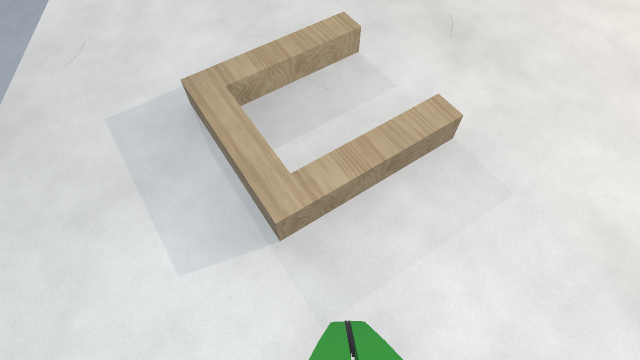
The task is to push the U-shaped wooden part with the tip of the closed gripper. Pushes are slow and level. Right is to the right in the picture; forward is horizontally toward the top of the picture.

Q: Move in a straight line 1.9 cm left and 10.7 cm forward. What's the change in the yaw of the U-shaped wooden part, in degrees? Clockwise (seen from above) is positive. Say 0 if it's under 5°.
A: 0

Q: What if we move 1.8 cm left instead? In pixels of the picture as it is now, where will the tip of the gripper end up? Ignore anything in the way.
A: (301, 325)

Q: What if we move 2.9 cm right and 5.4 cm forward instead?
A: (405, 202)

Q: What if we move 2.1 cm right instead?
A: (401, 325)

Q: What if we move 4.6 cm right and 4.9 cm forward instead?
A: (445, 210)
